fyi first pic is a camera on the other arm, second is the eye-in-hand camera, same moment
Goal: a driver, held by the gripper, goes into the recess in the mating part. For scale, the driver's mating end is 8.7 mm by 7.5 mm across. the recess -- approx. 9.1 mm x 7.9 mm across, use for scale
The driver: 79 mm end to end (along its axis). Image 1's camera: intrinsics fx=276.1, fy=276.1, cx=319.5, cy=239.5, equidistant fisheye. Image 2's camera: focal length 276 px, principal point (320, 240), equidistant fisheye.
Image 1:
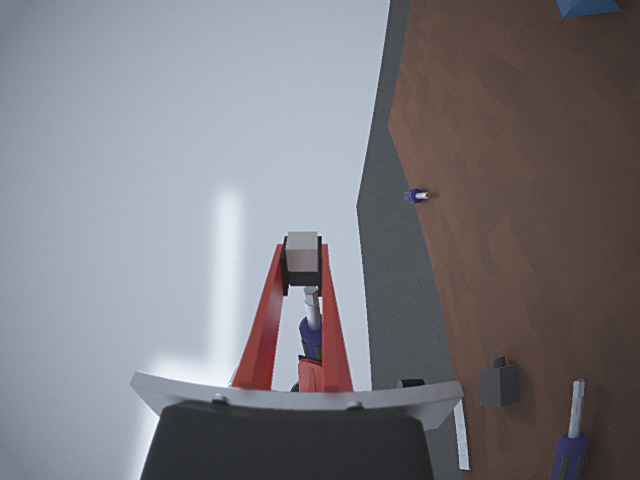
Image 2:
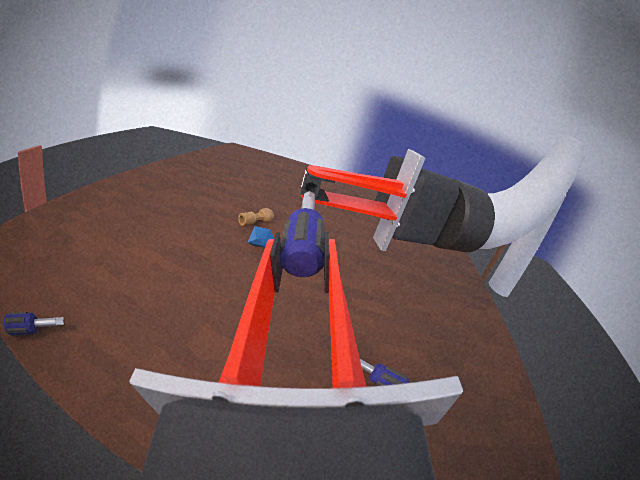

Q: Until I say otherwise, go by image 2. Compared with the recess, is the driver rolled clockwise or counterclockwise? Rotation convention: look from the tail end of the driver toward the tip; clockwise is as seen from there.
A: counterclockwise
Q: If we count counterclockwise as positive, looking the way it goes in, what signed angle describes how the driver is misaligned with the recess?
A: 11°
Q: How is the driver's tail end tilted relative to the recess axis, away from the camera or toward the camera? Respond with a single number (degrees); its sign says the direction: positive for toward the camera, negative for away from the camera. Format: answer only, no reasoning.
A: -3
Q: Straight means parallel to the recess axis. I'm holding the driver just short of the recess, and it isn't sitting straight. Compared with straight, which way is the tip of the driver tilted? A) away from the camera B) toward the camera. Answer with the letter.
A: B
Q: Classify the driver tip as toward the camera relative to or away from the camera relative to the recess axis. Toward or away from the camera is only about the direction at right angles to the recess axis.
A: away
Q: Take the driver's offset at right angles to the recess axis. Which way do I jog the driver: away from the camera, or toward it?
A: toward
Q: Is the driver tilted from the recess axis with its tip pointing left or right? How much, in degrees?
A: right, 1 degree
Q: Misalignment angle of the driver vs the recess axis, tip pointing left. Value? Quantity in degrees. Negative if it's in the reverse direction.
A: -1
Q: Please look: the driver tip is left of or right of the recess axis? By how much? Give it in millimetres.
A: left, 1 mm
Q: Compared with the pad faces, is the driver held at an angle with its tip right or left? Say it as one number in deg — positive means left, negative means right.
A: -1
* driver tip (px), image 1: (310, 289)
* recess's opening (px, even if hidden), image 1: (304, 277)
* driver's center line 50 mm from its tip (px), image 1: (316, 333)
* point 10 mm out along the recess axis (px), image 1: (305, 289)
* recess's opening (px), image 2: (310, 188)
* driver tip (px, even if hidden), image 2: (309, 196)
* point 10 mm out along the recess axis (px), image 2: (310, 192)
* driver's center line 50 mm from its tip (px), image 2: (305, 232)
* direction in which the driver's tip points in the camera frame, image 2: [0.02, -0.56, 0.83]
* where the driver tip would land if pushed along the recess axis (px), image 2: (309, 191)
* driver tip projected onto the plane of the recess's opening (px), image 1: (309, 277)
